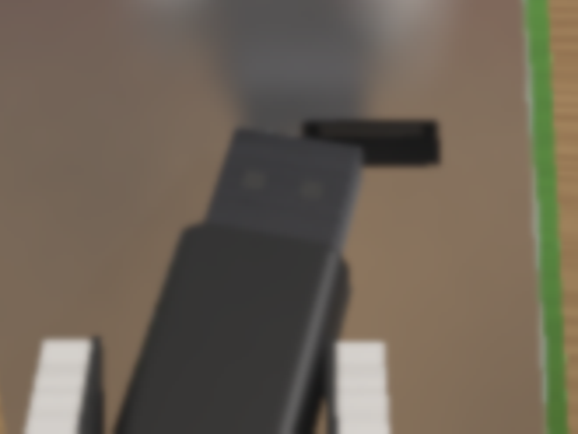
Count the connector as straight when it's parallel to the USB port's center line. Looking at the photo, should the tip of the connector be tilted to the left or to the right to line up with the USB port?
To the left.
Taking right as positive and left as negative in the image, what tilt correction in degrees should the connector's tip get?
-8°
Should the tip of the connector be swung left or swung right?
It should be swung left.
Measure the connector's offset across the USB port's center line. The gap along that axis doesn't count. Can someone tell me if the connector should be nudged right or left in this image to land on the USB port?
It should be nudged right.
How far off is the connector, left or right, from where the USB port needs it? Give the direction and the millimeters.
6 mm left
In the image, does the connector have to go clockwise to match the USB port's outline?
No.
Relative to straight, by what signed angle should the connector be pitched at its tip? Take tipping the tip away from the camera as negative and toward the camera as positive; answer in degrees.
-15°
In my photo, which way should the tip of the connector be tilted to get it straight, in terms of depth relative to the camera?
Away from the camera
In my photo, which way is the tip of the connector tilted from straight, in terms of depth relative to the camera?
Toward the camera
